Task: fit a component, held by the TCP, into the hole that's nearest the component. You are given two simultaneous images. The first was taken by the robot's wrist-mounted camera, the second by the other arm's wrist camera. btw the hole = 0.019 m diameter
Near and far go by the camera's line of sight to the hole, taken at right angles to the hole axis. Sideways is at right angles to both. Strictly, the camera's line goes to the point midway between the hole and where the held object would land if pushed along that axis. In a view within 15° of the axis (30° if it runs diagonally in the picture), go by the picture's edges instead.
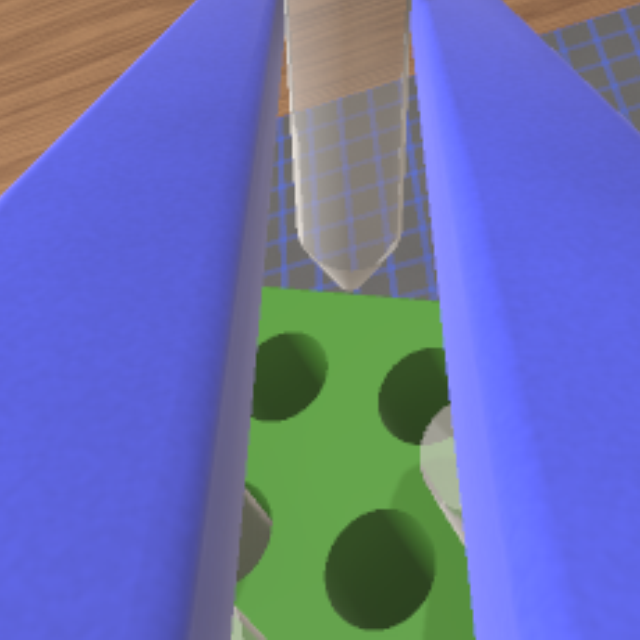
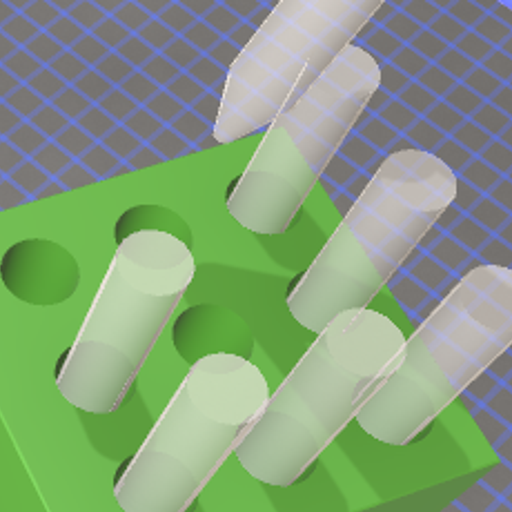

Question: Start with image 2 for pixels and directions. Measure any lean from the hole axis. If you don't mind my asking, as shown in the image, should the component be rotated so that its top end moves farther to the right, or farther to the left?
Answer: Its top end should move 11° farther to the left.
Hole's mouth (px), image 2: (153, 236)
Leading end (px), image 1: (349, 279)
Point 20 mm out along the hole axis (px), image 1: (391, 331)
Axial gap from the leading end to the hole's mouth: 39.9 mm
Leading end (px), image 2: (221, 137)
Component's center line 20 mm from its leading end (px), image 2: (280, 63)
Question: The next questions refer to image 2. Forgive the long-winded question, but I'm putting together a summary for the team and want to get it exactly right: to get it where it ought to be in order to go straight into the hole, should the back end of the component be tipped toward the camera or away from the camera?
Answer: Toward
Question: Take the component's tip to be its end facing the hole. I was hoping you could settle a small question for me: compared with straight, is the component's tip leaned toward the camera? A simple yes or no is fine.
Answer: Yes
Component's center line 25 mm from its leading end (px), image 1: (349, 179)
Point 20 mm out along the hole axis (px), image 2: (179, 184)
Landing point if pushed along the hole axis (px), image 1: (427, 413)
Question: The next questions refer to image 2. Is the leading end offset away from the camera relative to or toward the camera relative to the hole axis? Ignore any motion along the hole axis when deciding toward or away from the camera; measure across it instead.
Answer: Toward
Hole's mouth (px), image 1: (428, 394)
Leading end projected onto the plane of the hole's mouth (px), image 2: (163, 247)
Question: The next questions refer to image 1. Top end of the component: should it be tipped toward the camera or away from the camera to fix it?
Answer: away
